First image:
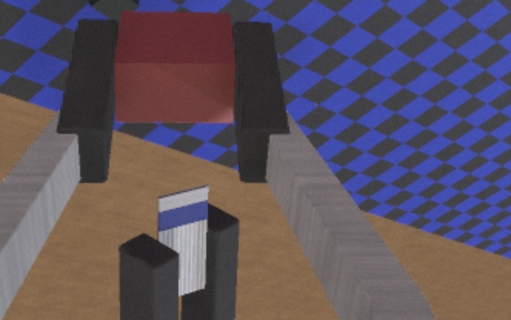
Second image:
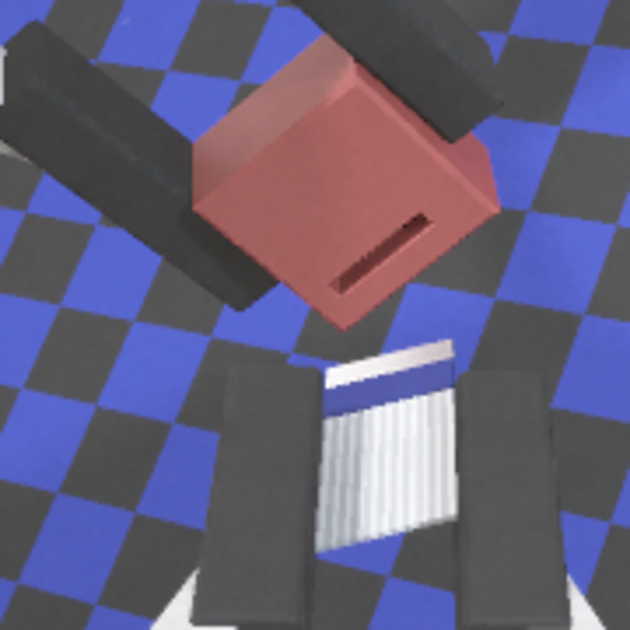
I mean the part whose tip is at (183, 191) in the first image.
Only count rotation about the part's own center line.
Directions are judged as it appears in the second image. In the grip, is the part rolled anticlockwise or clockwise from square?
anticlockwise
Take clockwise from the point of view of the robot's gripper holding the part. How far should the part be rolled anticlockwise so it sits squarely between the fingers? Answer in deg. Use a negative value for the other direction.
-18.2
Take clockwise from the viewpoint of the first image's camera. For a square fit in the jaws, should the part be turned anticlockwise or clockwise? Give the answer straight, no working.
anticlockwise
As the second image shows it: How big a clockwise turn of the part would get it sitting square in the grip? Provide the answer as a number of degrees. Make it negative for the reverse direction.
18.2
